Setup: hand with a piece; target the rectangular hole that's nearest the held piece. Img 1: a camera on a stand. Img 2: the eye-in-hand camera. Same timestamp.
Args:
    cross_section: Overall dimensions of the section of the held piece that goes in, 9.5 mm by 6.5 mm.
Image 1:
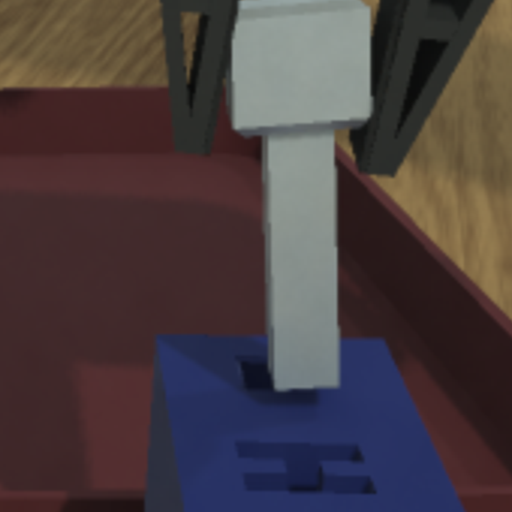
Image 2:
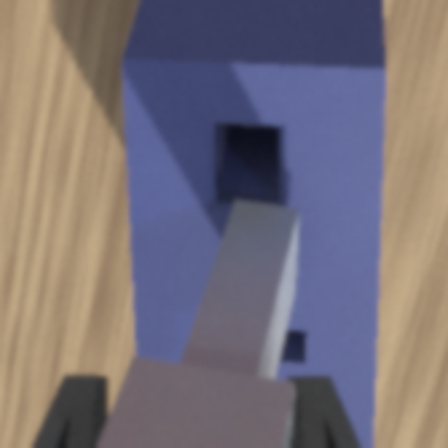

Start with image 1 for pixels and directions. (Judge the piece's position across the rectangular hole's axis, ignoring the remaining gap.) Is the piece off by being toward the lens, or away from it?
Toward the lens, 7.1 mm.
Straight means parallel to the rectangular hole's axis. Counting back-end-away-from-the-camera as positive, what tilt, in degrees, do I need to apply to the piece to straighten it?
-5 degrees
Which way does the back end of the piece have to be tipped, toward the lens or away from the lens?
Toward the lens
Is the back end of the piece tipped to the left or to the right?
left
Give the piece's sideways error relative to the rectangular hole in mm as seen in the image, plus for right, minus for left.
+3.0 mm
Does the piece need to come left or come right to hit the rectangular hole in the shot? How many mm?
Left, 3.0 mm
